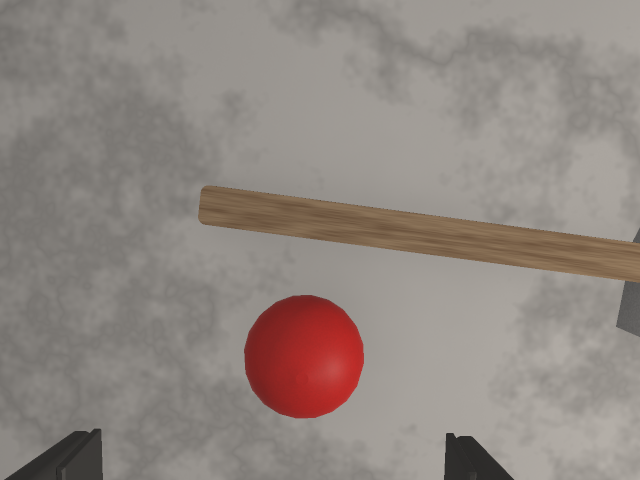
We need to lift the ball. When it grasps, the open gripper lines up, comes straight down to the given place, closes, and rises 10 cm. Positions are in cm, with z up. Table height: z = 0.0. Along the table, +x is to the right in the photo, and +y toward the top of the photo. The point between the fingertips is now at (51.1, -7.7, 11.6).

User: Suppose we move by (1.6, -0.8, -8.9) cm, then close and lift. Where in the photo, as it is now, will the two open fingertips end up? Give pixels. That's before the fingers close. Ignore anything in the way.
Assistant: (234, 358) and (423, 361)

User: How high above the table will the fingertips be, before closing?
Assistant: 2.7 cm

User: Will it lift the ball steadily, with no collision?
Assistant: Yes.
